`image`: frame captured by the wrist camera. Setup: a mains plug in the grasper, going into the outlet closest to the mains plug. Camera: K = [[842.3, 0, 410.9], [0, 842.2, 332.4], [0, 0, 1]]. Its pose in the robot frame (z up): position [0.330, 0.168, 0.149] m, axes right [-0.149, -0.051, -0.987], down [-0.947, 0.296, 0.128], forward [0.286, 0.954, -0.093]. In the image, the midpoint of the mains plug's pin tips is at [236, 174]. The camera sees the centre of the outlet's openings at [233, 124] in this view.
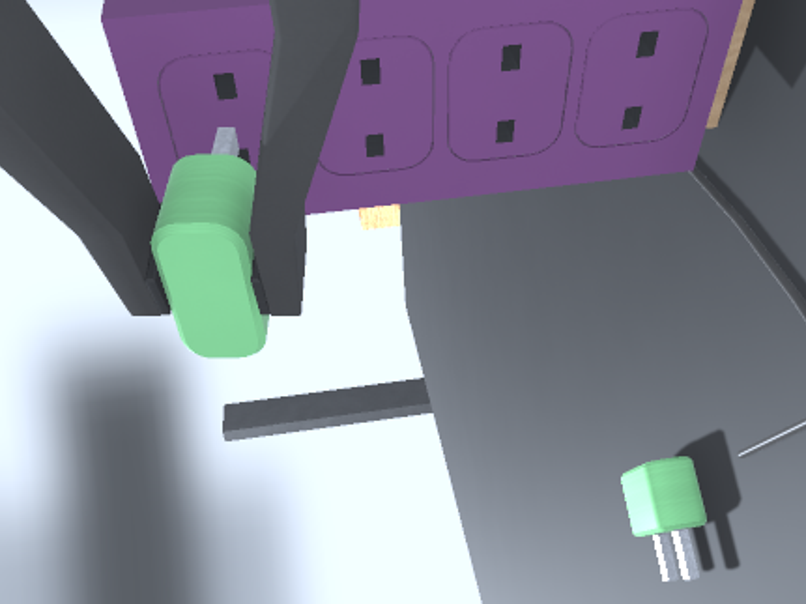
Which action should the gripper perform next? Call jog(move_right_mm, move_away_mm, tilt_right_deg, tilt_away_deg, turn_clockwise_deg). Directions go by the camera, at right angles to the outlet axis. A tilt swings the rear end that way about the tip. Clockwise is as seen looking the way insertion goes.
jog(-0.4, -6.4, 8, 0, 0)

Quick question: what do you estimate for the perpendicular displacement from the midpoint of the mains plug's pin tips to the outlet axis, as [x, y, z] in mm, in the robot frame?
[2.7, -5.8, -0.5]

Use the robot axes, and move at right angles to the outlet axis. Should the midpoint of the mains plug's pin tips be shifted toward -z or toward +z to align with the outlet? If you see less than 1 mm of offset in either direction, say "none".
none

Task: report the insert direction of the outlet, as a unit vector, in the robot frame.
[0.91, 0.42, 0.00]

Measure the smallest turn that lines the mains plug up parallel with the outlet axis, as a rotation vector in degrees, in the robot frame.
[3, -7, -1]

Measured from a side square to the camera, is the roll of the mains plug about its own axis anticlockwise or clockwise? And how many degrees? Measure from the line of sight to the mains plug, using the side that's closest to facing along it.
Anticlockwise, 19°

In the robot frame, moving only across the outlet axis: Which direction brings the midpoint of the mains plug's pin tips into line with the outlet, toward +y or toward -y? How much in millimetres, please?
-y, 5.8 mm
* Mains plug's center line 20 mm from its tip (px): [226, 226]
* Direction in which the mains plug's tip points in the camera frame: [-0.01, -0.74, 0.67]
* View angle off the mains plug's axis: 38°
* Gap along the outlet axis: 12.1 mm
